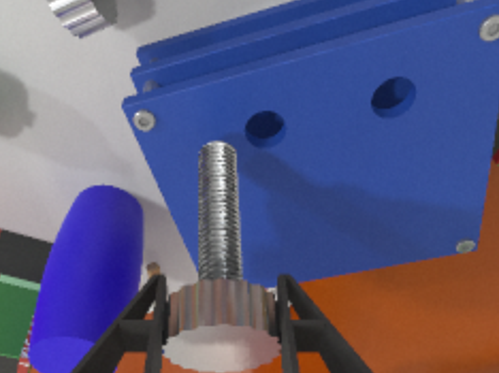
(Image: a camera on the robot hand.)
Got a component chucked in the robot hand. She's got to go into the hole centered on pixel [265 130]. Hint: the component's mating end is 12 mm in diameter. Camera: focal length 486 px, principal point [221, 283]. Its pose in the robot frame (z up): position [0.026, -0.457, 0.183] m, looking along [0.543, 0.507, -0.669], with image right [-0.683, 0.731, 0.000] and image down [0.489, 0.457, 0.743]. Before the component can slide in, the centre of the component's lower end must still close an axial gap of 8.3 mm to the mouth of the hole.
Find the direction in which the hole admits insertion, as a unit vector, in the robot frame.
[0.00, 0.00, -1.00]
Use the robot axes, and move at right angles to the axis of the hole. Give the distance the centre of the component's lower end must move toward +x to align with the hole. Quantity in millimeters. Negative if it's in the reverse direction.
-12.8
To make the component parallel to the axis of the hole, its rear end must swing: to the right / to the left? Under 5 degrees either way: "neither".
neither
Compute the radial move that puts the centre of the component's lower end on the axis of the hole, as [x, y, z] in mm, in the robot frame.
[-12.8, 8.7, 0.0]
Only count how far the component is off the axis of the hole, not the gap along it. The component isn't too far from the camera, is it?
Yes, it is.
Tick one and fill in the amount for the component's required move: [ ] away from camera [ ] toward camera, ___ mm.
Toward camera, 2.3 mm
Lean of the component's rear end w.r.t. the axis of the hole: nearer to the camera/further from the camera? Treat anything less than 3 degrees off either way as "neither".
further
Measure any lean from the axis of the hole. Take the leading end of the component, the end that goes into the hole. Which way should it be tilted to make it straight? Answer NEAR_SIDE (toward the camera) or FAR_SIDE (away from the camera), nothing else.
FAR_SIDE
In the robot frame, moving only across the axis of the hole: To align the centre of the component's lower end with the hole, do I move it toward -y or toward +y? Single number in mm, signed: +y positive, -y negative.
8.7
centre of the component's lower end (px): [217, 154]
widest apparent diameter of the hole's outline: 42 px
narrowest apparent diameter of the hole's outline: 37 px
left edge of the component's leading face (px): [199, 155]
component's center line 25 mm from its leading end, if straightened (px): [217, 206]
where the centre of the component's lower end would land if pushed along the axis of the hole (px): [217, 139]
